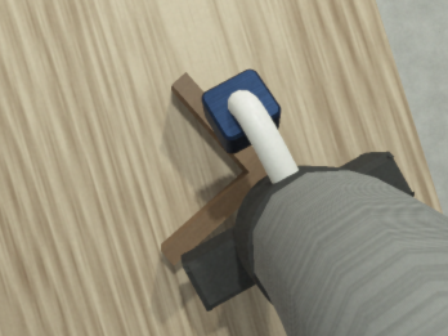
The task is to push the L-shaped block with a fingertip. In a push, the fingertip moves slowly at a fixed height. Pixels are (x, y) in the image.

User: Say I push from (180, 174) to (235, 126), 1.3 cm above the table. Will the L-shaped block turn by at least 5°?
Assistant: Yes.
